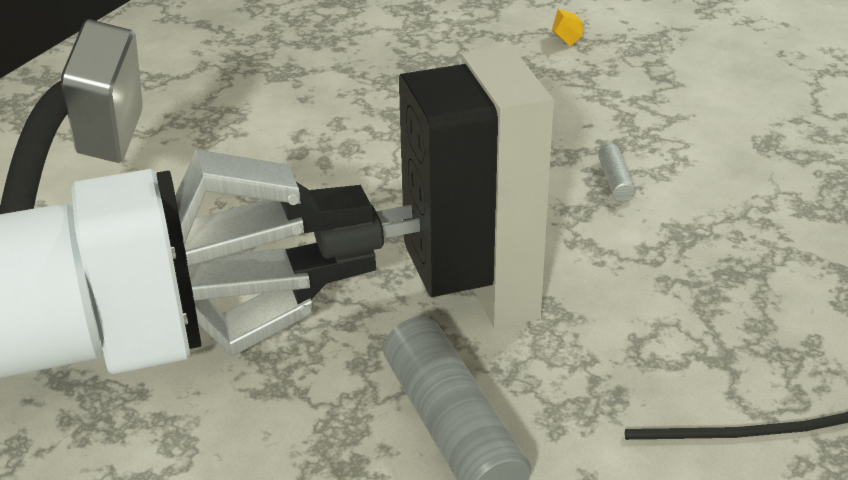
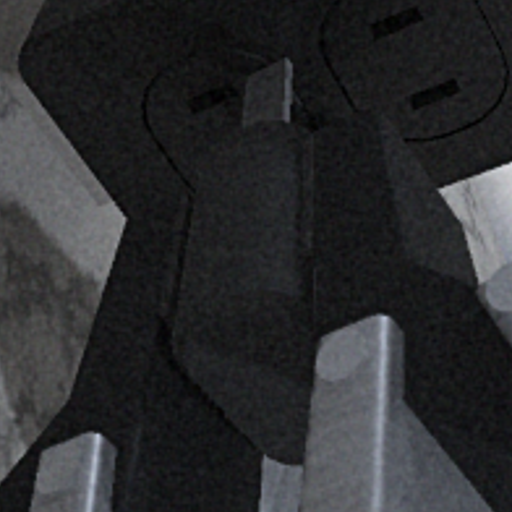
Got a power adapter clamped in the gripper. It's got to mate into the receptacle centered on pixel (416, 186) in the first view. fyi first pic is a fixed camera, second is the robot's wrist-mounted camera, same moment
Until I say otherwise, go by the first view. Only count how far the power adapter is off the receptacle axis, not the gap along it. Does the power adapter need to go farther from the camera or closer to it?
Closer to the camera, by 11.0 mm.
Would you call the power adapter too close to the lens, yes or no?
No
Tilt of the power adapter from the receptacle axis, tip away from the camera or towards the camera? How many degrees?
0°
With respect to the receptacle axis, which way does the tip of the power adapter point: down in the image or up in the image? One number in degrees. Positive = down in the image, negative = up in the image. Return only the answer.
0
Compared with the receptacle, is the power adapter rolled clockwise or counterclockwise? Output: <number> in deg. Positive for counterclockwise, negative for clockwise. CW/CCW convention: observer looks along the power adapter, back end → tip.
+4
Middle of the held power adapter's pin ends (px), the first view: (416, 217)
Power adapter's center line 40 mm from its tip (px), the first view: (331, 233)
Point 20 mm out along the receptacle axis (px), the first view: (373, 194)
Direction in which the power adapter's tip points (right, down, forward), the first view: [0.96, -0.18, 0.22]
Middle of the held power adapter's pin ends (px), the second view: (294, 102)
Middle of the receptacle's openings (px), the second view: (414, 59)
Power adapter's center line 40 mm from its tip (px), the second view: (284, 339)
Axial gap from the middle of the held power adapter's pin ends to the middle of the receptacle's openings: 0.02 cm
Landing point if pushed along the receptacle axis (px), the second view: (294, 101)
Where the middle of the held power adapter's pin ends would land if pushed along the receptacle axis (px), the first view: (416, 217)
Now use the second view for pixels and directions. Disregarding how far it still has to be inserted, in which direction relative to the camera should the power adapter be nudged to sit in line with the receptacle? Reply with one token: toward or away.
toward
